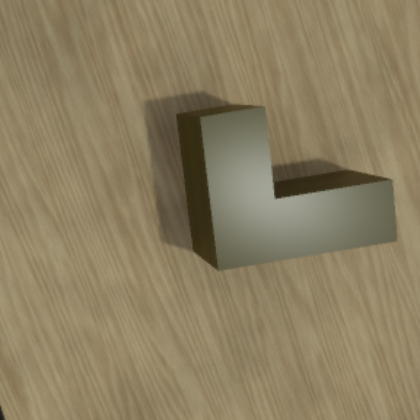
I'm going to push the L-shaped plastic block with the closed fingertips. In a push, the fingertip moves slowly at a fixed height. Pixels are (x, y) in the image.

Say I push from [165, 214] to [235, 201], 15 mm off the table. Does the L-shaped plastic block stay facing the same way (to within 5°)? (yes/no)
yes

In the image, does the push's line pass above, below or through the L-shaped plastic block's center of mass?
Through it

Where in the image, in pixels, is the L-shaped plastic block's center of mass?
[265, 196]

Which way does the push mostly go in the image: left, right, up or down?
right
